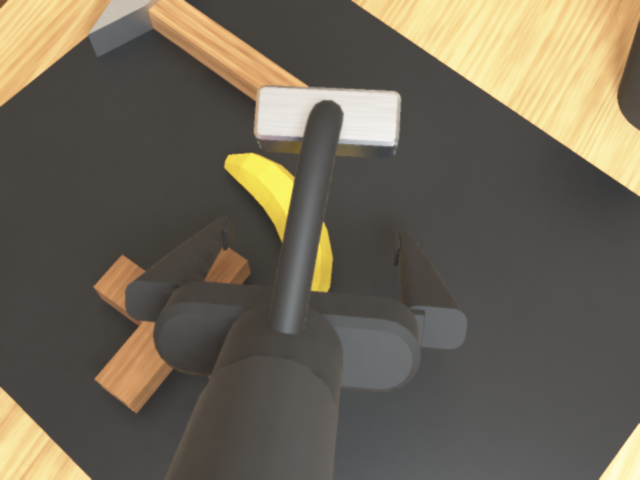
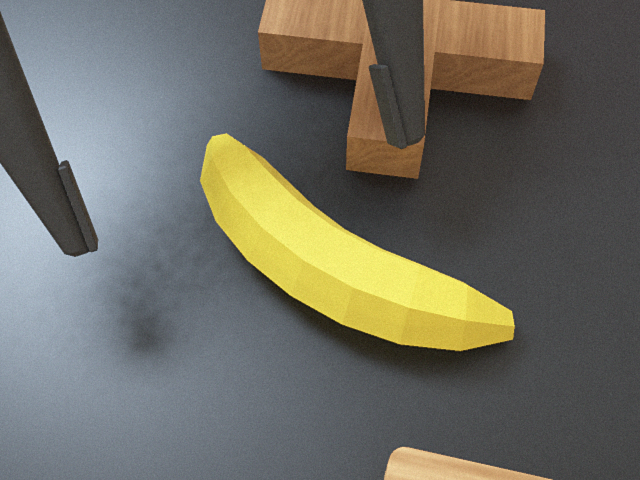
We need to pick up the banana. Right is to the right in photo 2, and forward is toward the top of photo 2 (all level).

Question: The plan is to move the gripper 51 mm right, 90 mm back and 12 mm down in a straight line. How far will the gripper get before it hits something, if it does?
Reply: All the way
